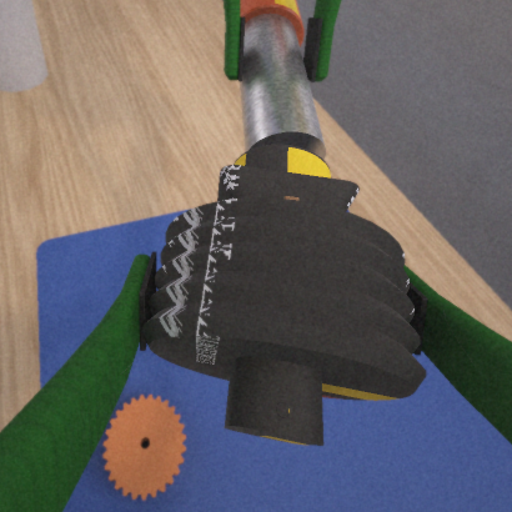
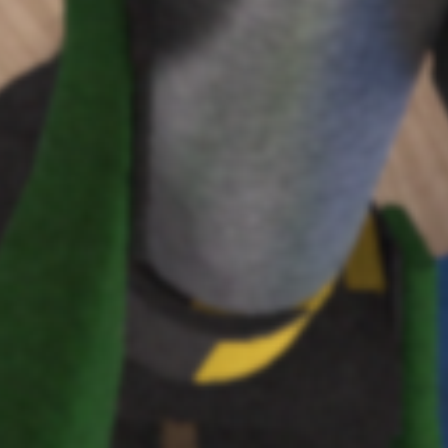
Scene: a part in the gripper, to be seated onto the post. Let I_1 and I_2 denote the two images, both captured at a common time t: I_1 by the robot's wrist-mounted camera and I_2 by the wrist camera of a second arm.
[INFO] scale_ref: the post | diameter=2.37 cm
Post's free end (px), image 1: (285, 157)
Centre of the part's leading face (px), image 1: (280, 174)
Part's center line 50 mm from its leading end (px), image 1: (271, 366)
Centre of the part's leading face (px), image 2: (213, 181)
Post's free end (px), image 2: (238, 177)
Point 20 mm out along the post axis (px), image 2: (219, 260)
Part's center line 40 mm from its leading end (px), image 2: (133, 326)
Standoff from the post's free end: 5.0 mm
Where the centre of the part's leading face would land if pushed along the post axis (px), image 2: (218, 158)
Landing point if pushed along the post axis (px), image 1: (277, 160)
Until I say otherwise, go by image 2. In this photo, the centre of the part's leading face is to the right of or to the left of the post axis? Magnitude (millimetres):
Left, 2.3 mm
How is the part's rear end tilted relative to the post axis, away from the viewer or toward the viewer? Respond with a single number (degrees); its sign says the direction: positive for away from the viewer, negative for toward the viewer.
-2.9
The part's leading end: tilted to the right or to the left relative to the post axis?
Right
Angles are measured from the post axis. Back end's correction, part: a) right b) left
a
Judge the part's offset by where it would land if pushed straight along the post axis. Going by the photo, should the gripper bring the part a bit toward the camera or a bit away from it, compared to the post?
A bit toward the camera, 1.1 mm.
